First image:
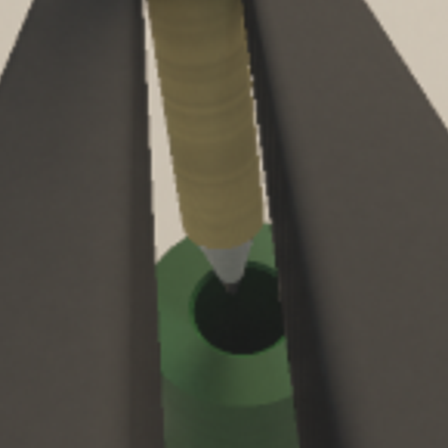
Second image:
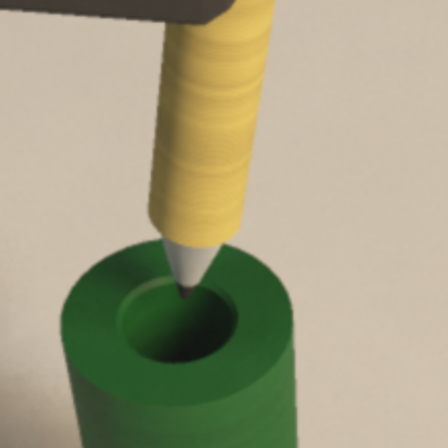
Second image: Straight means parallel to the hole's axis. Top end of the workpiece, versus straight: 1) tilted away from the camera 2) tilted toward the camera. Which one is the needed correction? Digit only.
1
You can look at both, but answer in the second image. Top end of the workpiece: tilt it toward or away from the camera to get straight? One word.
away
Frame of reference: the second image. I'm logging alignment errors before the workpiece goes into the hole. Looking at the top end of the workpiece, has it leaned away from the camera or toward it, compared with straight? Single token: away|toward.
toward
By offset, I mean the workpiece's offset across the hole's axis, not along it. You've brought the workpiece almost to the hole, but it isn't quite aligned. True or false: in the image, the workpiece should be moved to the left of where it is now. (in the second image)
True
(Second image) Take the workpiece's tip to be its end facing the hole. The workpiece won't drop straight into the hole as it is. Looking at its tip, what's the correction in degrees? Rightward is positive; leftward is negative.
+9°
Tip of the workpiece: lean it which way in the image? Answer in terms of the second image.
Right
